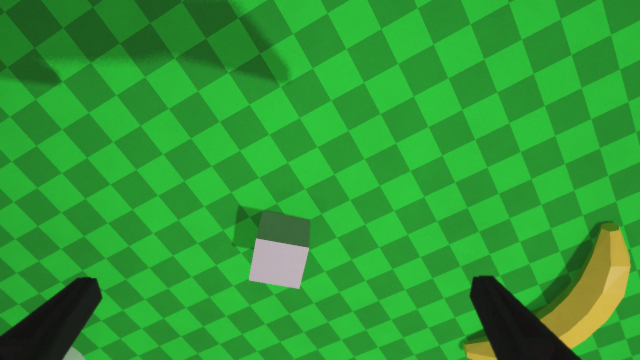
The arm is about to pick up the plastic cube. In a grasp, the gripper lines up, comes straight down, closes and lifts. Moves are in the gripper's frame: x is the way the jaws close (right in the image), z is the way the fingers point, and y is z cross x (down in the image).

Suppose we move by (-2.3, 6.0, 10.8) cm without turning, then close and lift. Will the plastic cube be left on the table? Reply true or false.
false

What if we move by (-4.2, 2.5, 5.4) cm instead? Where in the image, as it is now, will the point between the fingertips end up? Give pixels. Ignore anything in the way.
(189, 244)

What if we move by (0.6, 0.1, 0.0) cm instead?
(307, 290)

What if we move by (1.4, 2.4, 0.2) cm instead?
(337, 350)

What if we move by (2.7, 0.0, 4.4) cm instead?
(372, 200)

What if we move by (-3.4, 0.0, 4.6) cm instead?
(198, 198)

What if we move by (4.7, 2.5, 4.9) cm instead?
(422, 251)

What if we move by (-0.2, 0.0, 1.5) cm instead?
(283, 250)
